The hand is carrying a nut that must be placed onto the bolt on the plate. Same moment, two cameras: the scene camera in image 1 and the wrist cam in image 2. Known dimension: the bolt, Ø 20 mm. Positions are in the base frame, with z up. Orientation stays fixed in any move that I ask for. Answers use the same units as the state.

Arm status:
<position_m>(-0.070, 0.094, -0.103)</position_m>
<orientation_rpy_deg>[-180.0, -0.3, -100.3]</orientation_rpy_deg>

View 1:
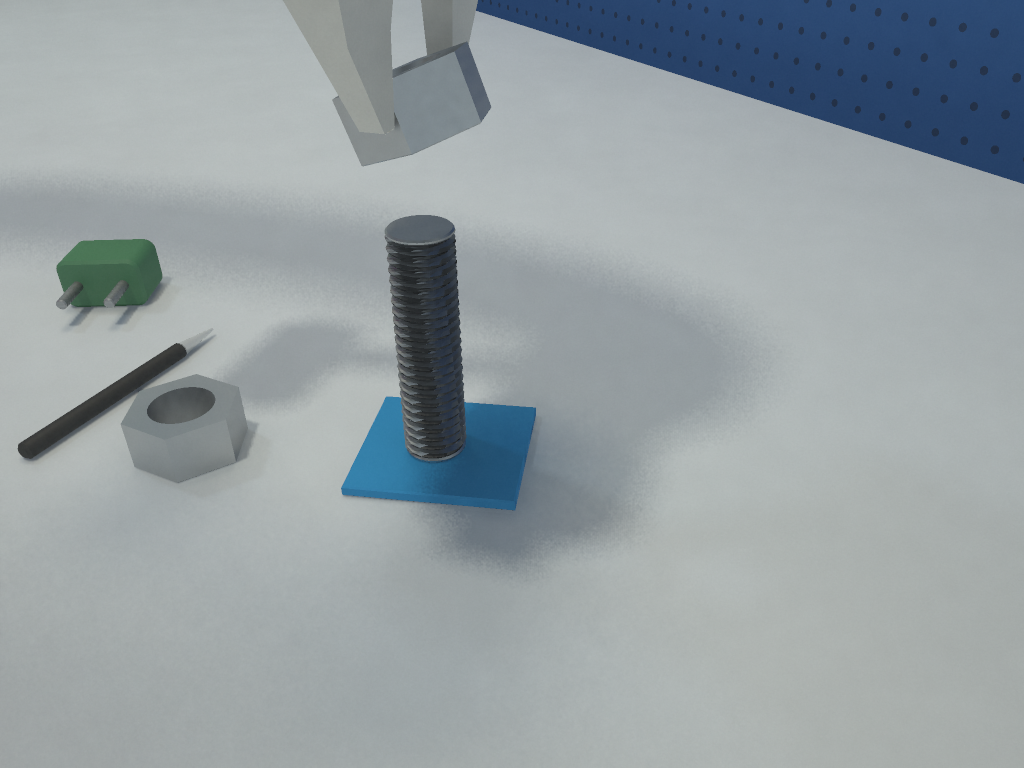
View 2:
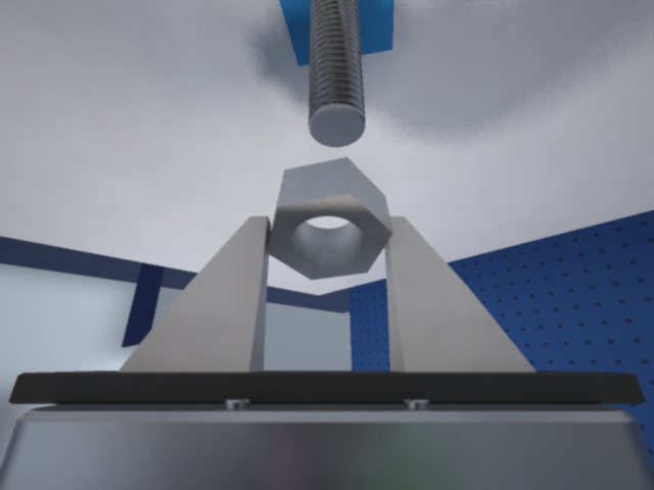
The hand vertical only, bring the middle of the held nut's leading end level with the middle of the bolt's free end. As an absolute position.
(-0.070, 0.094, -0.129)
